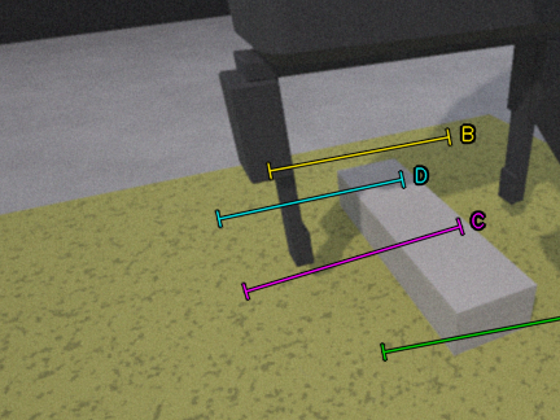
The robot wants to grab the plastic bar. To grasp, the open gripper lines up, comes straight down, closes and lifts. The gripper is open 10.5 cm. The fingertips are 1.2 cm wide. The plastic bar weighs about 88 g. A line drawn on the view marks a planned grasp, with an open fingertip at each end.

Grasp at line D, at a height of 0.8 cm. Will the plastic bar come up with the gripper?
No.
